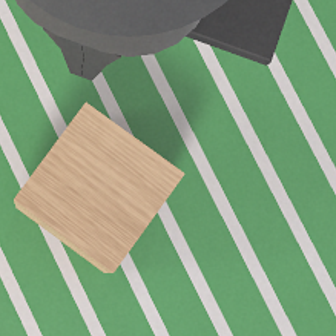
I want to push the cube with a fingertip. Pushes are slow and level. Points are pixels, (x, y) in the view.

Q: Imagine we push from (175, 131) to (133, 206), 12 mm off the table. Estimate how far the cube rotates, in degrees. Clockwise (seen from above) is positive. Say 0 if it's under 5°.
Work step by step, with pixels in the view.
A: In the view, it goes mostly down.
The center of mass is at (95, 191).
The push's line passes right of the center of mass.
Pushing down, right of the center of mass, turns it clockwise.
Answer: 34
